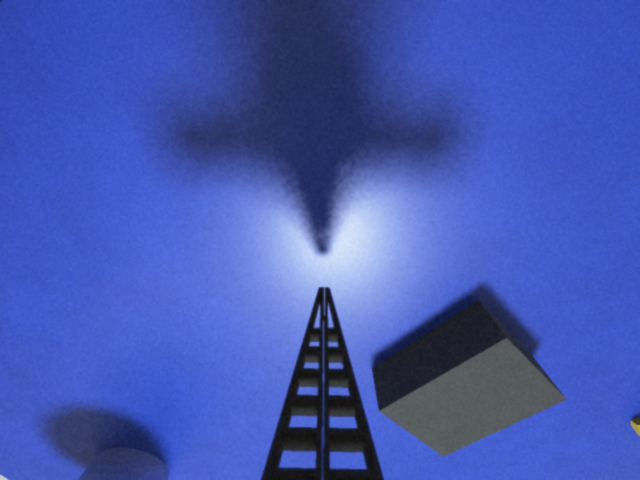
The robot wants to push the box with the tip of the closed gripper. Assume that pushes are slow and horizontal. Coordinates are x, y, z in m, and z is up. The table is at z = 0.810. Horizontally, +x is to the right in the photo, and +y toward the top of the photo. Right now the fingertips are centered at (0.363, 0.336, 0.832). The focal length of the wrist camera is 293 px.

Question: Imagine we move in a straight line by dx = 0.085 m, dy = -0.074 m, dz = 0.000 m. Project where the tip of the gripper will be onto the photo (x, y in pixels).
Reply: (467, 396)

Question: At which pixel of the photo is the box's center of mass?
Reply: (460, 382)

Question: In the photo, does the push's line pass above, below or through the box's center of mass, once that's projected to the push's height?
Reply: Through it

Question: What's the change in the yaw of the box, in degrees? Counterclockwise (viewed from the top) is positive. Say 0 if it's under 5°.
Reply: 0
